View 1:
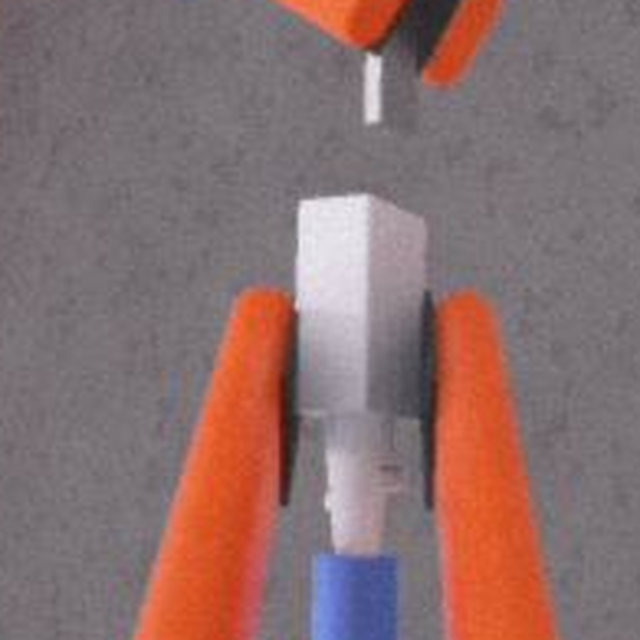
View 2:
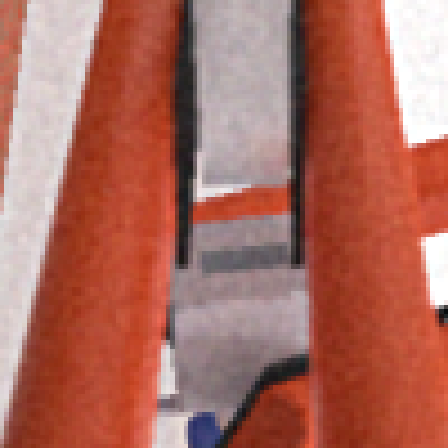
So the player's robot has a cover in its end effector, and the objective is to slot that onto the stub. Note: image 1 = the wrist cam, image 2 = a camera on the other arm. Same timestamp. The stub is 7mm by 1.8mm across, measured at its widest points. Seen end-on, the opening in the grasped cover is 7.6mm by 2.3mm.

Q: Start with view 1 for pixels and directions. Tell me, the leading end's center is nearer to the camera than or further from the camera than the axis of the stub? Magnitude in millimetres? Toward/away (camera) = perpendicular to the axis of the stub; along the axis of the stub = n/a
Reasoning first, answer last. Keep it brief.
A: View 1: leading end at [364, 210], stub at [390, 129]
View 2: leading end at [244, 259], stub at [245, 176]
Let g be the gap along the axis, d the offset away from view 1's camera, and s the offset to the right in view 1
s ≈ -2.6 mm
In view 1 it looks 8.6 mm out along the axis: 0.96 g + 0.27 d = 8.6
In view 2 it looks -0.2 mm across the axis (right is positive): -0.83 d - 0.56 s = -0.2
Solving: g = 8.4 mm, d = 2.0 mm
Answer: 2.0 mm further
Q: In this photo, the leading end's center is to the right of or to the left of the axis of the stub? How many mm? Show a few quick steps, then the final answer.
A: Leading end at [364, 210], stub at [390, 129]
Gap along the axis ≈ 8.4 mm
Pushed straight on, it lands at [366, 134]
Its miss has a component of 24.3 px to the left
Scale that way ≈ 9.34 px/mm
Offset = 24.3 / 9.34 = 2.6 mm
Answer: 2.6 mm left
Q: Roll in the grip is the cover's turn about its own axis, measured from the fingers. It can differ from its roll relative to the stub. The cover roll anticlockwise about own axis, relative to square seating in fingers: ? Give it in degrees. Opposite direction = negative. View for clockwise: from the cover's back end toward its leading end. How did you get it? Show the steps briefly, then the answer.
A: Across its leading end, its midline runs from [330, 213] to [399, 207]
Square in the fingers, that would run from [324, 209] to [404, 211]
So it's rolled about 28° anticlockwise
Answer: 28
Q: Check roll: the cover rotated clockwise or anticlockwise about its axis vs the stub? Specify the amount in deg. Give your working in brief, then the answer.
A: Across its leading end, its midline runs from [330, 213] to [399, 207]
Matched to the stub, that would run from [332, 214] to [397, 206]
So it's rolled about 7° clockwise
Answer: 7° clockwise
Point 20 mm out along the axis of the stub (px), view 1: [387, 316]
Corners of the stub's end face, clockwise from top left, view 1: [365, 123], [378, 120], [415, 136], [402, 138]
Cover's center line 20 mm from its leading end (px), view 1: [360, 398]
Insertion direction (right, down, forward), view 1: [0.01, -0.94, 0.34]
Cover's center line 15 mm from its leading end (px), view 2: [245, 335]
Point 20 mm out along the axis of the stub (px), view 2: [247, 286]
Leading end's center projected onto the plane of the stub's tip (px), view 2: [242, 210]
